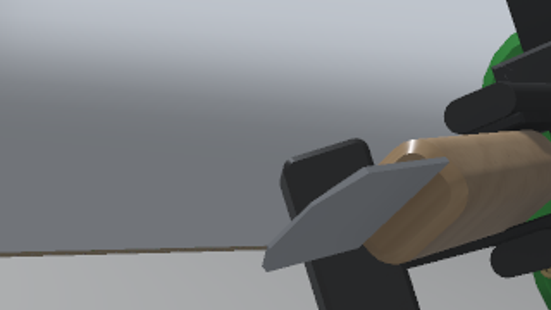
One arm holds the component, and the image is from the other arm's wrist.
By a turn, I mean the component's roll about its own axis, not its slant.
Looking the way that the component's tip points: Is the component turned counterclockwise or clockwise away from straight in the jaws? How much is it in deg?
clockwise, 23°
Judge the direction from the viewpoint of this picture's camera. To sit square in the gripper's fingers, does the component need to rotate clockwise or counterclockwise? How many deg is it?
clockwise, 23°
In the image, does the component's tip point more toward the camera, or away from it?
toward
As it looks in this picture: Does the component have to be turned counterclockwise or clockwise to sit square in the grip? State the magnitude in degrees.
clockwise, 23°
